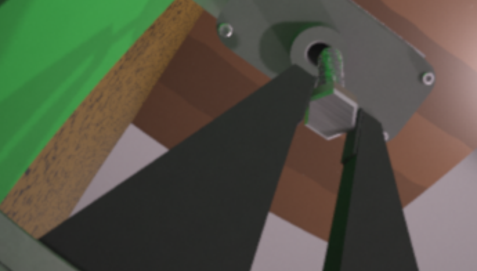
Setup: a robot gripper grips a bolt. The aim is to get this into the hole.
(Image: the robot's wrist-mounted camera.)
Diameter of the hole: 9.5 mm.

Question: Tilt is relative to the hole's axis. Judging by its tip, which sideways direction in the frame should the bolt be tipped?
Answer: Left
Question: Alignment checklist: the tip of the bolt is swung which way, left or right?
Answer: right
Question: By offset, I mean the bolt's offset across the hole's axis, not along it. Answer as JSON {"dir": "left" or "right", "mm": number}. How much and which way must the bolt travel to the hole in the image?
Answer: {"dir": "left", "mm": 3}
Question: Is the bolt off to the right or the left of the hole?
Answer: It's off to the right.
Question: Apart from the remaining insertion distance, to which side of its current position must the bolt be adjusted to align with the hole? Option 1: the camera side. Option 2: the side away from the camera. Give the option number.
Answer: 2
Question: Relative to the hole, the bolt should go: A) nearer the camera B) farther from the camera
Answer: B
